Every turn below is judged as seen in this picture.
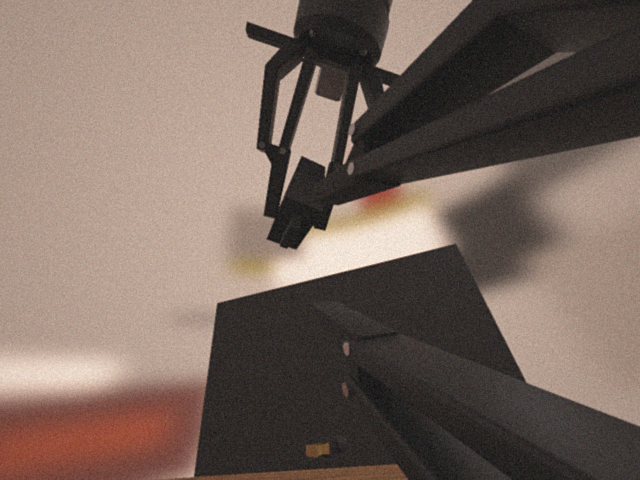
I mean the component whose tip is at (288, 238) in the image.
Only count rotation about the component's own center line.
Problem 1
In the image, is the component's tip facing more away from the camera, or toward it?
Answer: toward
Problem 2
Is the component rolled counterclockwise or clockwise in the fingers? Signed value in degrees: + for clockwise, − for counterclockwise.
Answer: +10
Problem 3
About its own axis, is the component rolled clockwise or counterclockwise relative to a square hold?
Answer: clockwise
